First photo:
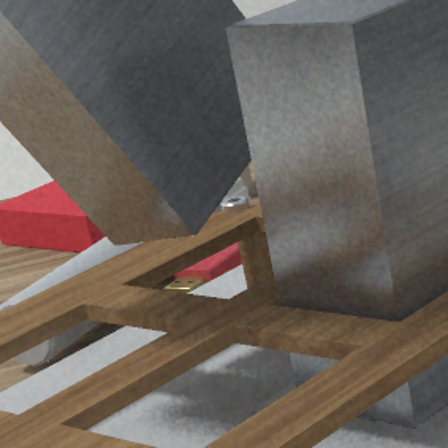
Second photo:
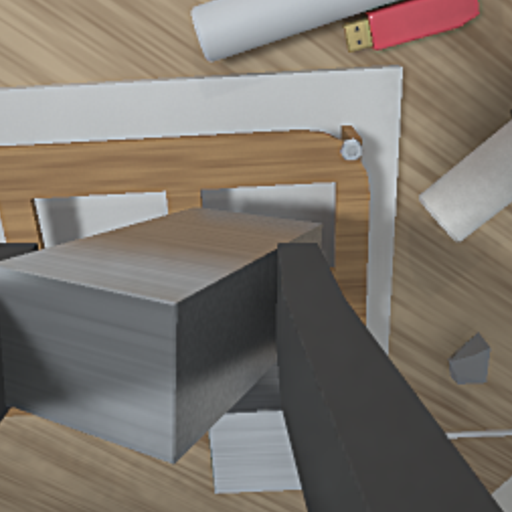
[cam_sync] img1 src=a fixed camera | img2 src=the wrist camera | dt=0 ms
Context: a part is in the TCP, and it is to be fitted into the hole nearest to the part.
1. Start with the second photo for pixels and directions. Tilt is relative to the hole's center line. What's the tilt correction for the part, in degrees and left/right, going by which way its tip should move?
25° left
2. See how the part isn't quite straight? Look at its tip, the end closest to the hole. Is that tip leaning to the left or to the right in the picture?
Right
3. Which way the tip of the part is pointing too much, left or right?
It points too much to the right.
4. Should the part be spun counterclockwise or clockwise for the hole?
Counterclockwise
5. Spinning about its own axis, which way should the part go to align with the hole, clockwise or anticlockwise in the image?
It should go anticlockwise.
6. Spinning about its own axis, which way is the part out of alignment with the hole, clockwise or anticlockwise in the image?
It's out clockwise.
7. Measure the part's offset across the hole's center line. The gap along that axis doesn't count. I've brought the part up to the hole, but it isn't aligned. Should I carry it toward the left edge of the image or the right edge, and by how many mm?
The right edge, 5.0 mm
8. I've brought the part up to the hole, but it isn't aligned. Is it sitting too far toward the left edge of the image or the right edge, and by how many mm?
The left edge, 5.0 mm
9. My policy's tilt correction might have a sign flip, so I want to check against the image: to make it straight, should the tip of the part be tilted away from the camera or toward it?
The tip should be tilted toward the camera.
